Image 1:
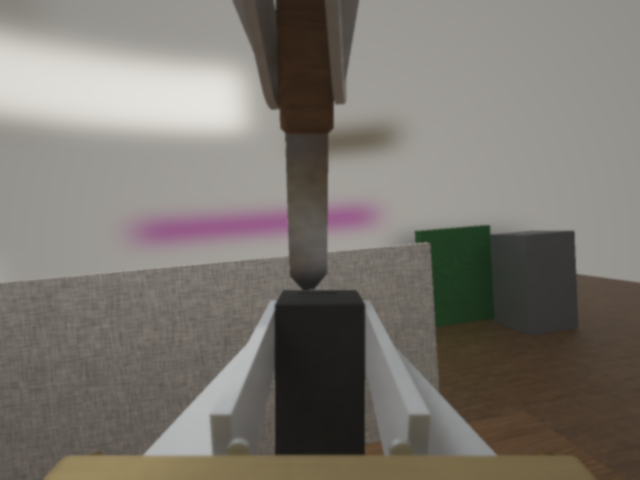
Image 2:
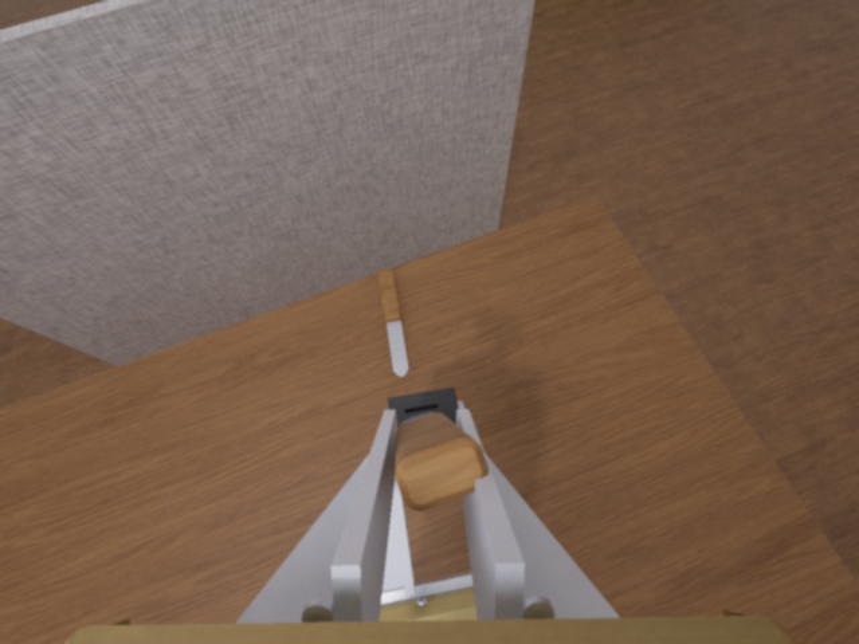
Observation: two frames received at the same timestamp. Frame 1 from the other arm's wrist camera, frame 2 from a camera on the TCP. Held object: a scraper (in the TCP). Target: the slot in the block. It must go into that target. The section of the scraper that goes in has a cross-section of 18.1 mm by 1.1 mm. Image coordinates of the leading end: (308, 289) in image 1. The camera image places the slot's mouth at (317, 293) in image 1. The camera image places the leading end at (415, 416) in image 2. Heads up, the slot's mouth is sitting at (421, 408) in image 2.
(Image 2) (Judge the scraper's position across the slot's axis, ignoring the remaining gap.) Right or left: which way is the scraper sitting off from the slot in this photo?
left
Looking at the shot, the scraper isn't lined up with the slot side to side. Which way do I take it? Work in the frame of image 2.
Right
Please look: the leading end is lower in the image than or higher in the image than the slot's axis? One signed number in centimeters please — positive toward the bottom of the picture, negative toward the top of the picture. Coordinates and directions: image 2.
+0.53
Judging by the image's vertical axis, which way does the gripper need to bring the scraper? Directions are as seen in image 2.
Up
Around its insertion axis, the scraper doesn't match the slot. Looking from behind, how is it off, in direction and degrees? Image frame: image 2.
Counter-clockwise by 10°
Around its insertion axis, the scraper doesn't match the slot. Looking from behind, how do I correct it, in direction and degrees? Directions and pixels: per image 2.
Clockwise by 10°
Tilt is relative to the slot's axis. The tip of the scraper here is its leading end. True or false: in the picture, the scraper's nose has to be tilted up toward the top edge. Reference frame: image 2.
False
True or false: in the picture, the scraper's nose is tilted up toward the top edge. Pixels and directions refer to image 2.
True
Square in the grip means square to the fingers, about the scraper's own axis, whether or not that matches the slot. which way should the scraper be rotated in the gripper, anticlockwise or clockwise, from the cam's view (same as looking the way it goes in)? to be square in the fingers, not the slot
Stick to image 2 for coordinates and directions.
clockwise
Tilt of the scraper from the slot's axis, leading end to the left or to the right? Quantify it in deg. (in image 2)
left, 3°
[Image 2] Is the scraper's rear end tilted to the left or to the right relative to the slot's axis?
right
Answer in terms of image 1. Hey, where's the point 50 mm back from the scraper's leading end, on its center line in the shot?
(307, 187)
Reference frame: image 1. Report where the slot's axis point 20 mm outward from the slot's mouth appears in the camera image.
(317, 253)
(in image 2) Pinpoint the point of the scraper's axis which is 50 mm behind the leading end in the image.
(420, 426)
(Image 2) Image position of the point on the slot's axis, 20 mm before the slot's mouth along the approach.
(421, 400)
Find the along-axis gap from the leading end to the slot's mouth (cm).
0.27 cm
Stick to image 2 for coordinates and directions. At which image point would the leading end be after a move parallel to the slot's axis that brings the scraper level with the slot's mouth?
(415, 417)
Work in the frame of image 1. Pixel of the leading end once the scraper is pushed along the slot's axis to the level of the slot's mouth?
(308, 295)
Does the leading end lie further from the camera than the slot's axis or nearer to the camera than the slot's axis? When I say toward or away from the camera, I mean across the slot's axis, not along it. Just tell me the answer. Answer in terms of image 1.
nearer
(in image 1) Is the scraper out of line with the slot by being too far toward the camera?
Yes
